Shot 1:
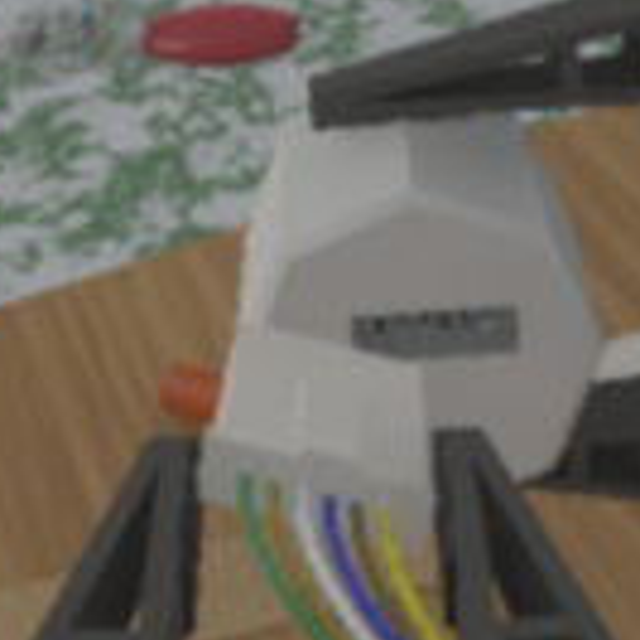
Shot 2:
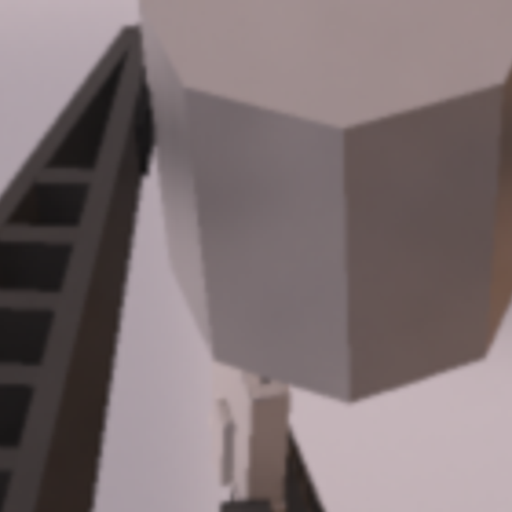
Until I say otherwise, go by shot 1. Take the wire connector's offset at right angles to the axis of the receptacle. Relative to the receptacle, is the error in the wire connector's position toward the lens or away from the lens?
Toward the lens
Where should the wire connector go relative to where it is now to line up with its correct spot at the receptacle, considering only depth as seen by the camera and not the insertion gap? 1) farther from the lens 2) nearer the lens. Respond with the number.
1
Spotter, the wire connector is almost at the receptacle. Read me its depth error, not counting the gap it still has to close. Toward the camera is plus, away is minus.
+7.9 mm
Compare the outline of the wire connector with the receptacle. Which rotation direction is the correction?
Counterclockwise
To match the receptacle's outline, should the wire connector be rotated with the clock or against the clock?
against
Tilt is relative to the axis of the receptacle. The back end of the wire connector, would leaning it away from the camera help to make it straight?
Yes
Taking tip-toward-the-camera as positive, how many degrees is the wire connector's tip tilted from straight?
-5.5 degrees
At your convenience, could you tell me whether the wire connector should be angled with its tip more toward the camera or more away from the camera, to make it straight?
Toward
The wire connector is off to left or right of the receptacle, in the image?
Left
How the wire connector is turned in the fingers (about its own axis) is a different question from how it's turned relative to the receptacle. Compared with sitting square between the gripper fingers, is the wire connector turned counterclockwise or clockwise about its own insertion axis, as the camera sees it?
Clockwise
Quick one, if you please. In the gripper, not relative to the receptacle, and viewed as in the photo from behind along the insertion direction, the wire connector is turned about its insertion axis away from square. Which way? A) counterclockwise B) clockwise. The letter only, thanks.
B
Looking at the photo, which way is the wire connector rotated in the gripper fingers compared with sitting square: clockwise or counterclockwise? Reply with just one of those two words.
clockwise
